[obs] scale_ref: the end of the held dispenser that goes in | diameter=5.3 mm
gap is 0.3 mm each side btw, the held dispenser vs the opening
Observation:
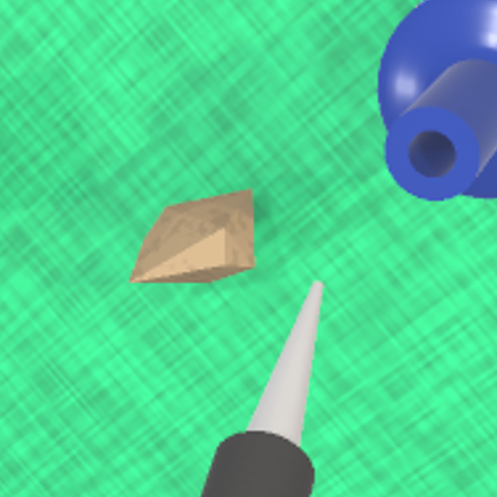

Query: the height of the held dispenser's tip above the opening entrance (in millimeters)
42.5 mm
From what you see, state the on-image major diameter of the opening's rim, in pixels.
49 px
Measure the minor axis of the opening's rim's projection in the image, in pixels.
45 px
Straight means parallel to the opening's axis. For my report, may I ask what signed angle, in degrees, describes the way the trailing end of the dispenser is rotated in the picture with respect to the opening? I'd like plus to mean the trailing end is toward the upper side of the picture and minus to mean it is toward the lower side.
-18°
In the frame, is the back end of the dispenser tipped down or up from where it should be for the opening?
down
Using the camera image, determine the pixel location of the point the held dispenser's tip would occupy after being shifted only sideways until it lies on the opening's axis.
(324, 279)
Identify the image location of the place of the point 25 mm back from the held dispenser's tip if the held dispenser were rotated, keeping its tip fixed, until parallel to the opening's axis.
(224, 393)
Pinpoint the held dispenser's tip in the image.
(318, 285)
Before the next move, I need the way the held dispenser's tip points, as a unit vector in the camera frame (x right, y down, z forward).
[0.20, -0.61, 0.76]
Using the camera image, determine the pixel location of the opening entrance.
(431, 154)
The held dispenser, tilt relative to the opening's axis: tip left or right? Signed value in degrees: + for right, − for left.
-6
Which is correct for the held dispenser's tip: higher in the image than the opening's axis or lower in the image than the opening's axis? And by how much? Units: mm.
Lower, 0.7 mm
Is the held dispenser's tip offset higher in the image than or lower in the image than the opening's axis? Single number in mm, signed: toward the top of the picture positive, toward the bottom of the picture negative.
-0.7
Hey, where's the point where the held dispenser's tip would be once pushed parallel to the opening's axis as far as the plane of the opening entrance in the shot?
(426, 159)
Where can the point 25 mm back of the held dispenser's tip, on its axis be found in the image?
(262, 474)
